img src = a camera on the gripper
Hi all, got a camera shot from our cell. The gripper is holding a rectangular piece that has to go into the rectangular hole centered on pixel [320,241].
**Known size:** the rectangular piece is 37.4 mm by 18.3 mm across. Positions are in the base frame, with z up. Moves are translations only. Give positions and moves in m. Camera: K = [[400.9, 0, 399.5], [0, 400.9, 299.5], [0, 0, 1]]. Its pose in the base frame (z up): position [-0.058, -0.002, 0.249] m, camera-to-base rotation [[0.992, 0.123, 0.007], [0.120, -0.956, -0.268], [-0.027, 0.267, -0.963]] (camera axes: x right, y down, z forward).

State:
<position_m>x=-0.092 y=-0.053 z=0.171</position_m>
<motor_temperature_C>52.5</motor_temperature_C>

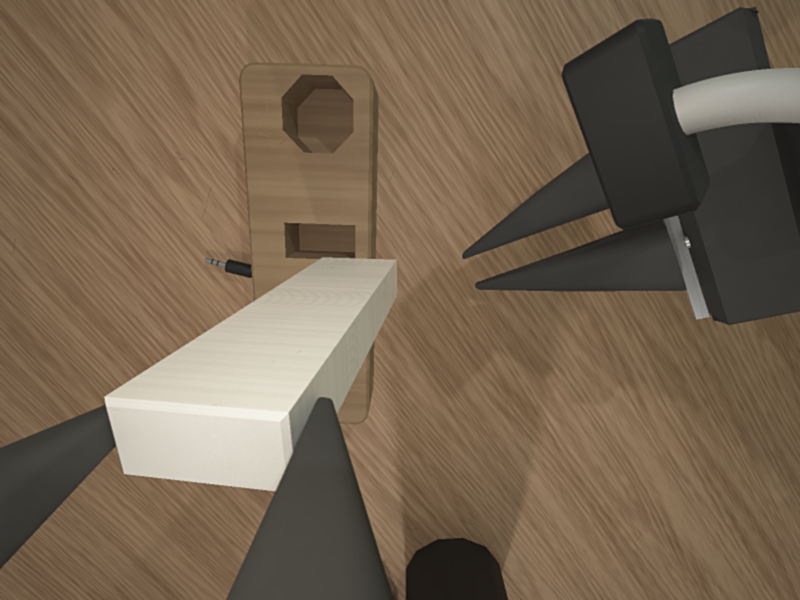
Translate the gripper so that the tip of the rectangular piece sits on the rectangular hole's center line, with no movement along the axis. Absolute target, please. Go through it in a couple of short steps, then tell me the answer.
Now at x=-0.092 y=-0.053 z=0.171
Move by x=-0.025 y=0.012 z=0.000
x: -0.092 - 0.025 = -0.117
y: -0.053 + 0.012 = -0.041
z: 0.171 + 0.000 = 0.171
Answer: x=-0.117 y=-0.041 z=0.171
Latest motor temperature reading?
52.5 C
